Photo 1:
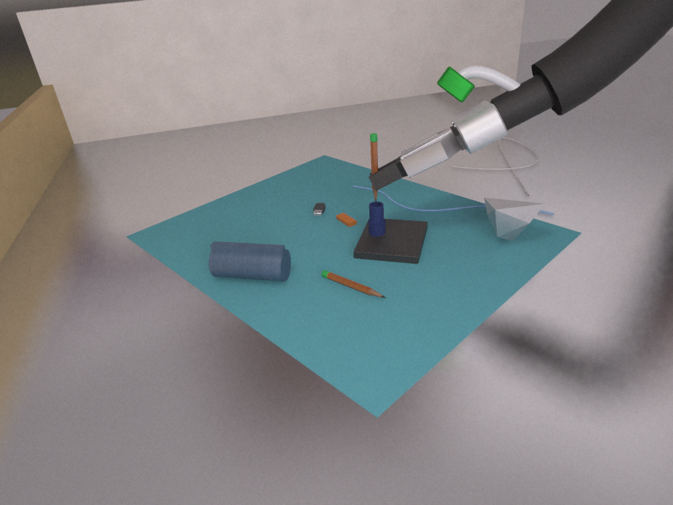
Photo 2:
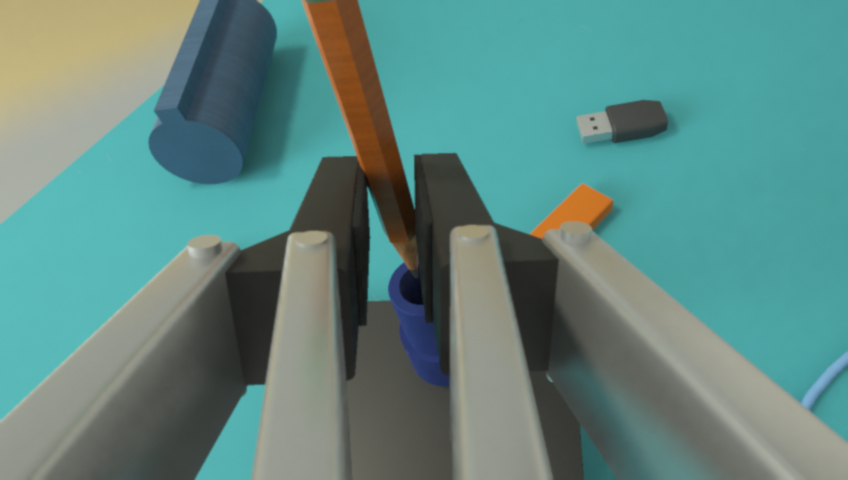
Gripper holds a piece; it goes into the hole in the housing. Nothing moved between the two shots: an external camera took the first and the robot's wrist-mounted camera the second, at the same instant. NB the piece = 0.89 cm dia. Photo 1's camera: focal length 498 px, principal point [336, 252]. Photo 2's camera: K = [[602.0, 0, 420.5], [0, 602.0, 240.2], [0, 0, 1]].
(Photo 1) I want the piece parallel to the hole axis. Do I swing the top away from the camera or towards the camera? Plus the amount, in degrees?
towards, 1°
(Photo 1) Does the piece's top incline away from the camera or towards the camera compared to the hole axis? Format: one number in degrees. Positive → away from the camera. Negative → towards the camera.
+1
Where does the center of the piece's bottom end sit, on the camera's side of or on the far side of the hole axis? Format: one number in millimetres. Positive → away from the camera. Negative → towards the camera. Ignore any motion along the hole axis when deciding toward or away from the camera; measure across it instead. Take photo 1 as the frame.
-1.0
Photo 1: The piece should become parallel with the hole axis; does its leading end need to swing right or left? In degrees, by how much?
0°
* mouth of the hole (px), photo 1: [376, 204]
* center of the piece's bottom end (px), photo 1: [375, 202]
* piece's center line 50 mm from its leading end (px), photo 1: [374, 166]
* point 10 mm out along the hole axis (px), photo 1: [376, 197]
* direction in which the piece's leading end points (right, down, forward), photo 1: [0.07, 0.86, 0.50]
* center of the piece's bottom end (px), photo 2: [416, 276]
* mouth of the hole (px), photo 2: [422, 283]
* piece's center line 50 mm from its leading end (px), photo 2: [373, 139]
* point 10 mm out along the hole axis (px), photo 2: [415, 263]
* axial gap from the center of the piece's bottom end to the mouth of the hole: 3.1 mm
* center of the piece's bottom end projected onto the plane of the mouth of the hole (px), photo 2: [418, 282]
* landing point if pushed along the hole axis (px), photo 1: [375, 204]
